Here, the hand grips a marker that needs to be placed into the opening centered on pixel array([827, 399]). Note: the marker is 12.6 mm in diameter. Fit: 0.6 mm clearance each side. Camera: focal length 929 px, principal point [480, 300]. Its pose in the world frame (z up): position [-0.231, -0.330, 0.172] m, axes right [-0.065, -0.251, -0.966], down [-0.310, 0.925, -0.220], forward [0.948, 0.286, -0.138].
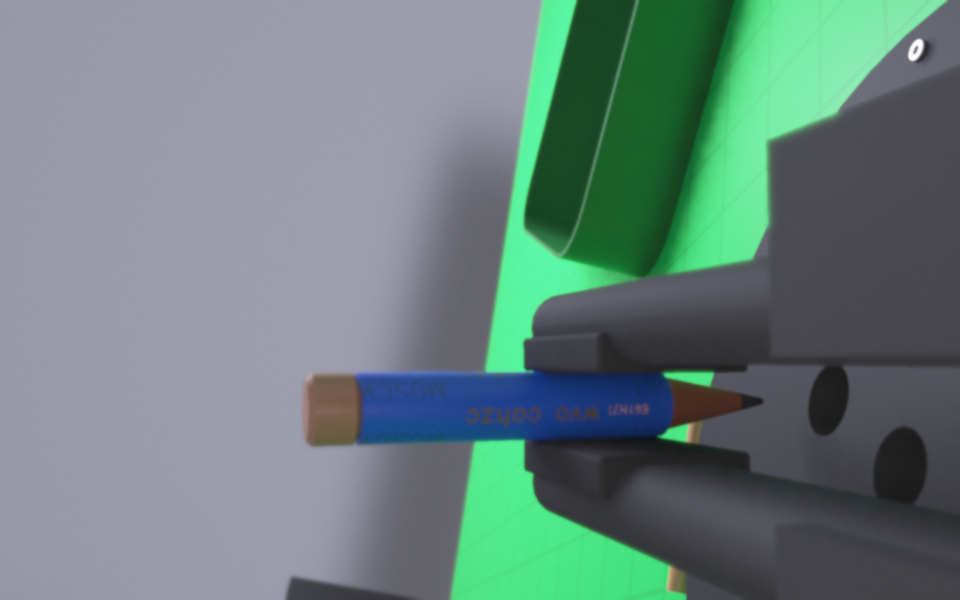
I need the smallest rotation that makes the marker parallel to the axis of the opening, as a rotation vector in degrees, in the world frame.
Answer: [9, 12, 0]
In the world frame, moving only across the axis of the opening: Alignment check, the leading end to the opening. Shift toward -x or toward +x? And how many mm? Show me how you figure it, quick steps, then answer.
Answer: Move toward the bottom of the picture ≈ -3.1 mm, along [-0.32, 0.95, 0.00]
Move further from the camera ≈ -12.9 mm, along [0.95, 0.32, 0.00]
x: -3.1 × -0.32 + -12.9 × 0.95 = -11.3 mm
=> -x, 11.3 mm
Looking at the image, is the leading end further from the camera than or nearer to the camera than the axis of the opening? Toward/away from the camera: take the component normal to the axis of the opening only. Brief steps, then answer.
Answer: Leading end at [761, 401], opening at [827, 399]
Gap along the axis ≈ 6.4 mm
Pushed straight in, it lands at [791, 407]
Its miss has a component of 33.9 px further from the camera
Scale that way ≈ 2.62 px/mm
Offset = 33.9 / 2.62 = 12.9 mm
=> Further
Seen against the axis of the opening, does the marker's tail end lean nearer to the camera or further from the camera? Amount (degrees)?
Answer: Nearer, 8°
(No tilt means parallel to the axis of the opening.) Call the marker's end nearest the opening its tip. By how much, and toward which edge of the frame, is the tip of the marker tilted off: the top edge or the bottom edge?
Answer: 12° toward the top edge
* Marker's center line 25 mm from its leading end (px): [647, 403]
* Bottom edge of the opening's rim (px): [820, 436]
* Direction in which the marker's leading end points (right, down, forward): [0.96, 0.01, 0.28]
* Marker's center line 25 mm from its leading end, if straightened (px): [643, 374]
